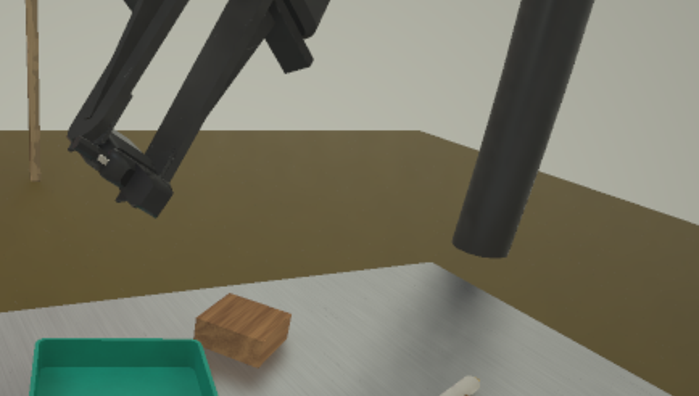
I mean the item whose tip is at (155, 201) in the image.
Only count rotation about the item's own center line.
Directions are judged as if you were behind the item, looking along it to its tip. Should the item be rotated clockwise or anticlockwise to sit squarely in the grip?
anticlockwise

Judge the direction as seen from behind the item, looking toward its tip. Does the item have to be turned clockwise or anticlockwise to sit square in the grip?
anticlockwise

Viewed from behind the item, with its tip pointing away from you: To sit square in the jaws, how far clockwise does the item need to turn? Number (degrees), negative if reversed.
-15.4

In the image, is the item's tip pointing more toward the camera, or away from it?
toward

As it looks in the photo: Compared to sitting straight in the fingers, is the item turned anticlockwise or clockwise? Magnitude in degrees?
15.4° anticlockwise
